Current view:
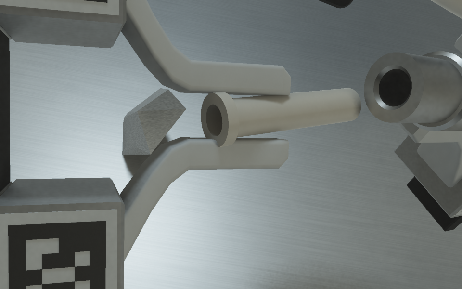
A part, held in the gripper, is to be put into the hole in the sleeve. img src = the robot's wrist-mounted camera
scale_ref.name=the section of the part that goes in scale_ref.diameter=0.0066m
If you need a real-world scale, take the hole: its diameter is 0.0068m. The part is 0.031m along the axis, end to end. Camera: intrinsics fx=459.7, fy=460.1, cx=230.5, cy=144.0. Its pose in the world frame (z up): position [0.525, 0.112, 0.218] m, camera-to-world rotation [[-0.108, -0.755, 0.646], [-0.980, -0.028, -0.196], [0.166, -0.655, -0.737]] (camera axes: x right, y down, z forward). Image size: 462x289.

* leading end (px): [348, 104]
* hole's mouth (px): [391, 87]
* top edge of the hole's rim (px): [394, 68]
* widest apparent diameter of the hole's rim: 38 px
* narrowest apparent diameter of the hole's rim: 31 px
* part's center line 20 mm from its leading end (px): [267, 114]
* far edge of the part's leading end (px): [336, 103]
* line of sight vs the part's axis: 44°
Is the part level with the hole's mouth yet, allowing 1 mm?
yes
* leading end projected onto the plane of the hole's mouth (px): [350, 104]
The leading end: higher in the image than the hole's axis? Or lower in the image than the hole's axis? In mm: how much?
lower, 3.7 mm
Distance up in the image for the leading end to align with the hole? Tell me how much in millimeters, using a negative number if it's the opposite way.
3.7
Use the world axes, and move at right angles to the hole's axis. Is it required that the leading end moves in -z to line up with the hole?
no
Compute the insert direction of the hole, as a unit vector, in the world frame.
[0.29, -0.92, -0.27]
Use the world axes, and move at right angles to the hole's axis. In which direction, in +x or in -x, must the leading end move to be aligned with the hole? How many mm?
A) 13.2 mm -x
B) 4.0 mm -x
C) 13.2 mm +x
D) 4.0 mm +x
B
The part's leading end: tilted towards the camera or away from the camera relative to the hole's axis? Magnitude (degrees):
towards, 2°
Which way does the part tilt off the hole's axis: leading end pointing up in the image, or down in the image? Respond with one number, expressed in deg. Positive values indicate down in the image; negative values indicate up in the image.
-7
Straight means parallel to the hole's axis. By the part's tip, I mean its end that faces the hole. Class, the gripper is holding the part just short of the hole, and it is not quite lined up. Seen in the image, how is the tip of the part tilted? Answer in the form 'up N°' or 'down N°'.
up 7°
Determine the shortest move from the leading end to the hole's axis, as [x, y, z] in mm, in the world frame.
[-4.0, -3.7, 8.4]
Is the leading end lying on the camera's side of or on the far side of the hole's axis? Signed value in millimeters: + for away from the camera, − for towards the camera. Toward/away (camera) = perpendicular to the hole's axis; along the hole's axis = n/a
9.3
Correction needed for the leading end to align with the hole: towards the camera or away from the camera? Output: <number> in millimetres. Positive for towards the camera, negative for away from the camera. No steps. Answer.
9.3
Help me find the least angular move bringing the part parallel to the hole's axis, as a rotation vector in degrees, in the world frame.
[6, 3, -3]
